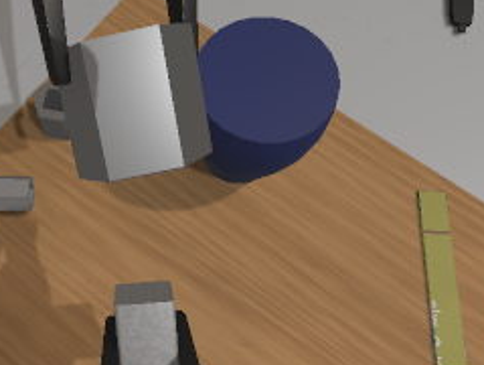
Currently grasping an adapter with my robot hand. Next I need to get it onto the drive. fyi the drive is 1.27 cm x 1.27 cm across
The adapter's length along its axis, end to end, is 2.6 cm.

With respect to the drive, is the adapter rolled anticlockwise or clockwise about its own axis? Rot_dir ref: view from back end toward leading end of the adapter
anticlockwise
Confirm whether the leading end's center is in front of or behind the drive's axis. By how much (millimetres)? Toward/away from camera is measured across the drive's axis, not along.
in front, 0.6 mm
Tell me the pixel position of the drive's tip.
[143, 292]
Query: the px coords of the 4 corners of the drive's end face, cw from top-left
[114, 284], [170, 280], [174, 301], [113, 305]
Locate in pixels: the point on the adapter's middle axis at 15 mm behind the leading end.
[130, 92]
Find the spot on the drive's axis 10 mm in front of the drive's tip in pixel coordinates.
[139, 248]
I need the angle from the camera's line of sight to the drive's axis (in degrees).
69°
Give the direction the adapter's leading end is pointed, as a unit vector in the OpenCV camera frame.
[0.20, 0.95, 0.22]
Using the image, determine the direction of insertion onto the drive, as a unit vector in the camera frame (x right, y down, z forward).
[0.10, 0.97, 0.23]
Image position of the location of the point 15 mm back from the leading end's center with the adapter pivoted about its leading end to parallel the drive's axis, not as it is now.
[139, 91]
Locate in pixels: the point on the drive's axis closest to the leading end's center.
[132, 167]
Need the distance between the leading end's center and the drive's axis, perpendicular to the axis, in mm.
2.7 mm
